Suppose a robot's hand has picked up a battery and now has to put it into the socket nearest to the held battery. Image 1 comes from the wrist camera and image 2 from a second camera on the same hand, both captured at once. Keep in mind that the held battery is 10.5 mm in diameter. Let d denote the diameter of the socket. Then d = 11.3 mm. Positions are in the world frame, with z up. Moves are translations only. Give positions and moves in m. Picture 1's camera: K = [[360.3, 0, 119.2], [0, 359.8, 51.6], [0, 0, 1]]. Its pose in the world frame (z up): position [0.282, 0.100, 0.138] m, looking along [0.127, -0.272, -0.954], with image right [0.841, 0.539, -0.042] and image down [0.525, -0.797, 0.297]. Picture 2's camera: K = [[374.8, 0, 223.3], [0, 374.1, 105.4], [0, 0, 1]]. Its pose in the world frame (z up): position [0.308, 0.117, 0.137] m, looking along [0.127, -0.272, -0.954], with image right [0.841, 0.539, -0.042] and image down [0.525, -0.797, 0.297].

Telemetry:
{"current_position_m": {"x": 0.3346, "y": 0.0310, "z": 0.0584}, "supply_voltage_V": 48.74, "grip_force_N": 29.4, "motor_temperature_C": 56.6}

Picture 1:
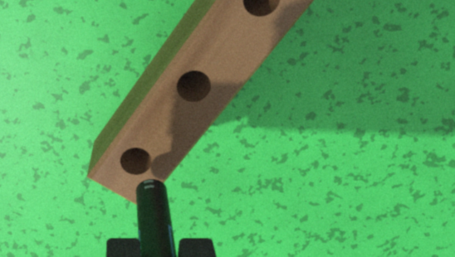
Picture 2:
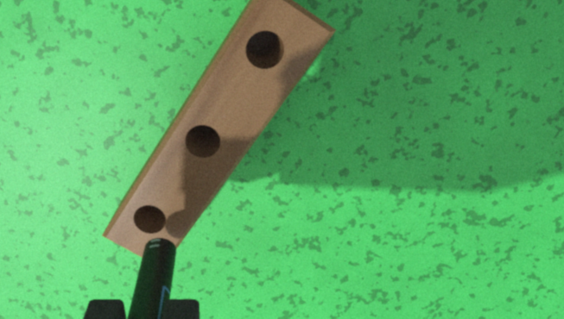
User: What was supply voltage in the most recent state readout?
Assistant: 48.74 V
